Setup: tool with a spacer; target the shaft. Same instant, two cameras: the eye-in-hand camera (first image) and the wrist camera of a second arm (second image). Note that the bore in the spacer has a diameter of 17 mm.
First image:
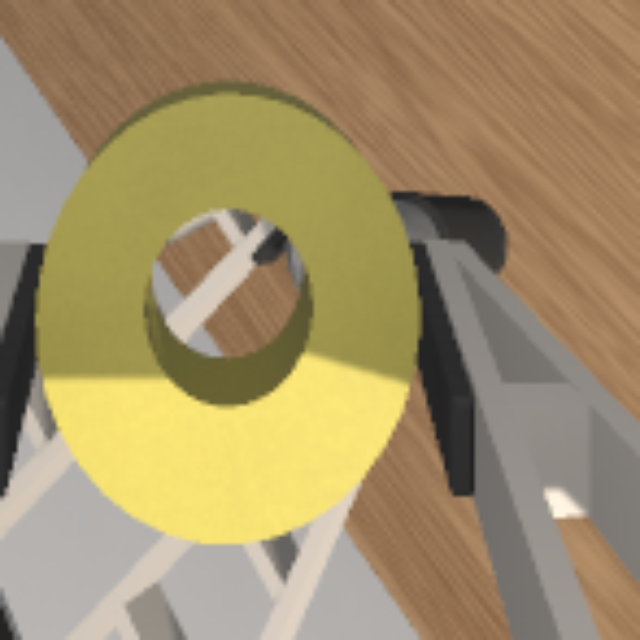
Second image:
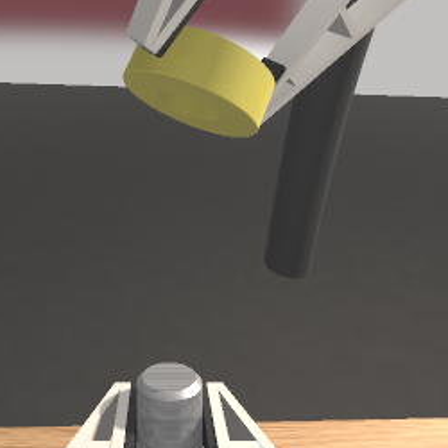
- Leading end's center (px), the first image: (227, 268)
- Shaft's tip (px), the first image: (328, 251)
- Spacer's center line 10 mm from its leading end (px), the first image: (228, 295)
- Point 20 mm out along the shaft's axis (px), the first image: (290, 254)
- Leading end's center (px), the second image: (187, 107)
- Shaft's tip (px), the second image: (169, 376)
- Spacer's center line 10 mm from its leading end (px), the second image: (201, 74)
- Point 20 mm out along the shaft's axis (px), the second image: (169, 293)
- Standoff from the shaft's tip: 67.0 mm
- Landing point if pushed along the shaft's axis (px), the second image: (189, 363)
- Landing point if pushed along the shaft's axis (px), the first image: (375, 253)
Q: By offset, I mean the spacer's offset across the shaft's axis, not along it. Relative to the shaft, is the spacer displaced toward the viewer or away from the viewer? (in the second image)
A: Away from the viewer
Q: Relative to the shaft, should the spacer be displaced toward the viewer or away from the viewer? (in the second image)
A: Toward the viewer
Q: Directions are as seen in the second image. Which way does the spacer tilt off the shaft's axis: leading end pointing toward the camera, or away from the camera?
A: Toward
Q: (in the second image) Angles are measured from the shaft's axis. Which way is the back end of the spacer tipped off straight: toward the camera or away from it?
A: The back end is tipped away from the camera.
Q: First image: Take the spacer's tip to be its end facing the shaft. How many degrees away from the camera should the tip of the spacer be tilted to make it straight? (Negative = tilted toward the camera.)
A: -21.2°
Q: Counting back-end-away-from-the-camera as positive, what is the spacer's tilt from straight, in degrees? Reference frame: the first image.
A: -21.2 degrees
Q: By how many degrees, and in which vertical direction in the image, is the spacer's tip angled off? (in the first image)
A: 13.5° up
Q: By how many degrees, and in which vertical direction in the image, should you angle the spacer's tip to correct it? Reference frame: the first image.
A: 13.5° down
